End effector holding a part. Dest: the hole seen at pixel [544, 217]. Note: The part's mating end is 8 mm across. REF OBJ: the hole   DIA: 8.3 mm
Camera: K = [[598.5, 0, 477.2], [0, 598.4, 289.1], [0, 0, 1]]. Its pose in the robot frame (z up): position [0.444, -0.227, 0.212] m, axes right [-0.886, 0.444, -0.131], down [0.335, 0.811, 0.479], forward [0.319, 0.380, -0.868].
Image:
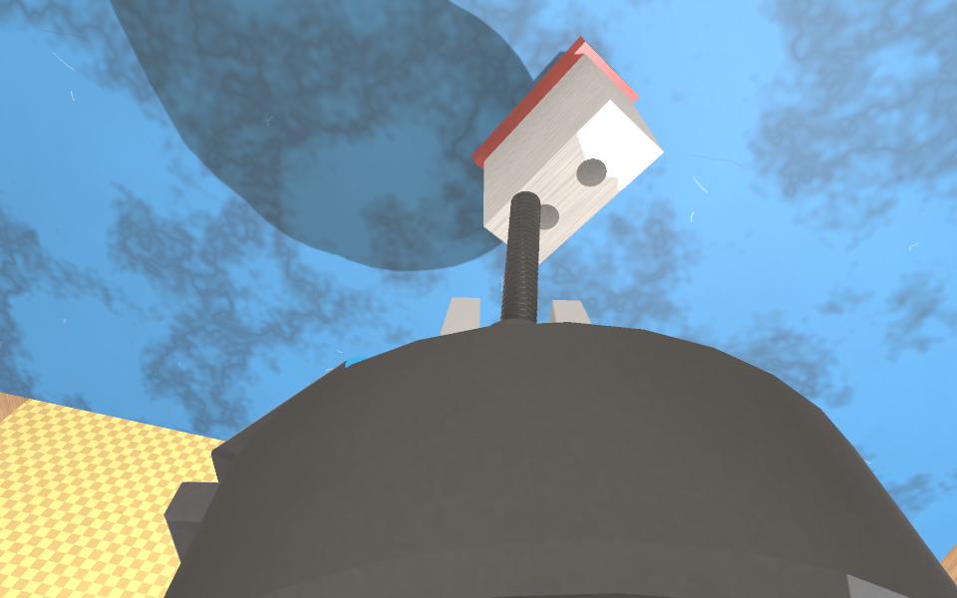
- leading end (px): [525, 202]
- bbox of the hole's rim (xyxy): [530, 204, 559, 229]
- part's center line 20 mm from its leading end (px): [522, 252]
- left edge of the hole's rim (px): [530, 219]
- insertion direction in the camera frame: [0.01, -0.57, 0.82]
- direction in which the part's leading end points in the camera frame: [0.09, -0.70, 0.71]
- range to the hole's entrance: 17.5 cm
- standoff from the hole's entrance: 11.0 mm
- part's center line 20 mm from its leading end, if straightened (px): [530, 240]
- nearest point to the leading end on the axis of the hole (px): [547, 236]
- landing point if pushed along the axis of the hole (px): [523, 184]

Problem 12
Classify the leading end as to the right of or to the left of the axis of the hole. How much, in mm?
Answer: left, 4.5 mm

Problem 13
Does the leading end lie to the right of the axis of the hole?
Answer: no

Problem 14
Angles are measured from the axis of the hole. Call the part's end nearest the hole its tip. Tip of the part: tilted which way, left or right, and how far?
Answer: 6° to the right

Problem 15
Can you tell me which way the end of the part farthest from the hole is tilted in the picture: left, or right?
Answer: Left

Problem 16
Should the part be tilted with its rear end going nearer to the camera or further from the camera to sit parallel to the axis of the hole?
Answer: nearer

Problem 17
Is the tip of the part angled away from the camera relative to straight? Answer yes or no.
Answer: no

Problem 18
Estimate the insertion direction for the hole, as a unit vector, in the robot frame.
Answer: [0.06, -0.15, -0.99]

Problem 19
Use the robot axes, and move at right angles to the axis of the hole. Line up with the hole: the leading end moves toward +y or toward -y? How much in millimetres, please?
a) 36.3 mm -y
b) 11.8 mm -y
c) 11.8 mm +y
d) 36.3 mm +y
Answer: c

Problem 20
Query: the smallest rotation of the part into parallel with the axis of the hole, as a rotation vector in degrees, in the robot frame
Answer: [6, -8, 2]

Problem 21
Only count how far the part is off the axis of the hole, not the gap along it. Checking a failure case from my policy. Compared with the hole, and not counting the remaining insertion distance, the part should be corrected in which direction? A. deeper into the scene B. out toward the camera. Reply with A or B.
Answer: A

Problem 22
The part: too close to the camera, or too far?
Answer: Too close
